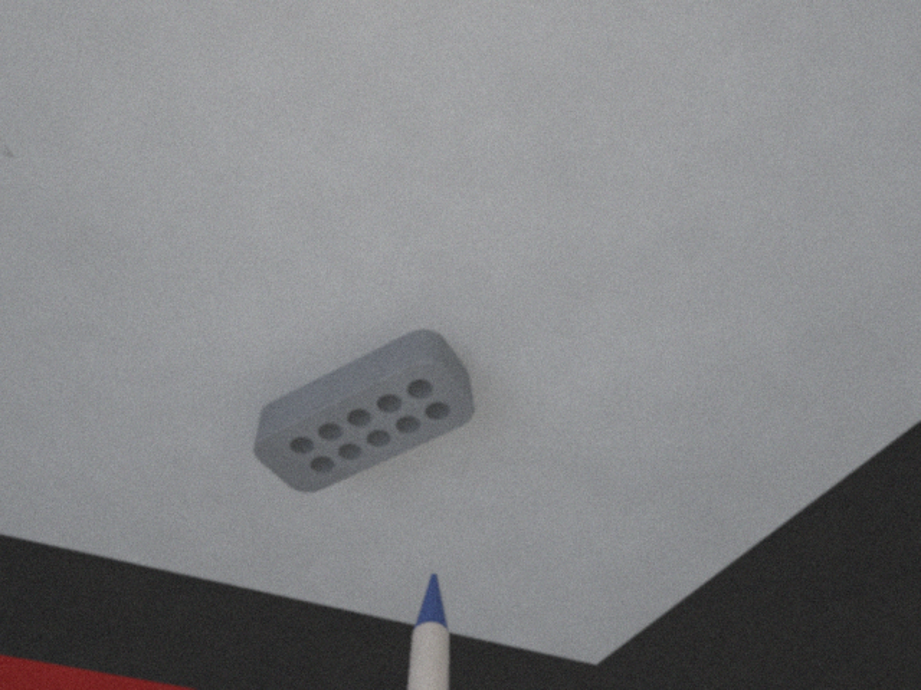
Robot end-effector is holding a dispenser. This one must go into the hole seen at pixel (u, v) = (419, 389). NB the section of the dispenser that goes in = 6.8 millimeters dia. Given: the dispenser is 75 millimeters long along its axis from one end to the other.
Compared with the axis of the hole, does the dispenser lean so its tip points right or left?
right

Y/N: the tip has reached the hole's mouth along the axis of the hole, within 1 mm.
no

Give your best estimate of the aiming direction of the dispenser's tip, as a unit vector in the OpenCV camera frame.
[0.00, -0.37, 0.93]

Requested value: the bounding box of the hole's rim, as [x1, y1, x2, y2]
[407, 379, 432, 398]

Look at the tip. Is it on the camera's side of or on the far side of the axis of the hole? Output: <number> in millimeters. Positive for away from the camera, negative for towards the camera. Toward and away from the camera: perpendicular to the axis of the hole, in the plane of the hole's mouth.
-19

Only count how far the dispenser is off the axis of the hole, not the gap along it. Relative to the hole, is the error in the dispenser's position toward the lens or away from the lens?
Toward the lens

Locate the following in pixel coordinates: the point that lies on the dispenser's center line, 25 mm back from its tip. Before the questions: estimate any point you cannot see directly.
(428, 672)

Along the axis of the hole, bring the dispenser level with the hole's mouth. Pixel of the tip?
(417, 343)

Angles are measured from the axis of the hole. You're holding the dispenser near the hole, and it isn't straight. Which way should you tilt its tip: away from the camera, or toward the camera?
toward

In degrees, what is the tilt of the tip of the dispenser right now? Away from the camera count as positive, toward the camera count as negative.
+16.1°

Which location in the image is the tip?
(434, 575)

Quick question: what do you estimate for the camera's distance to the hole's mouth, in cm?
21.9 cm

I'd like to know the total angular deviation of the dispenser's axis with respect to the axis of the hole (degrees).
16.9 degrees

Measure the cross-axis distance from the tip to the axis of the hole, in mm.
19 mm
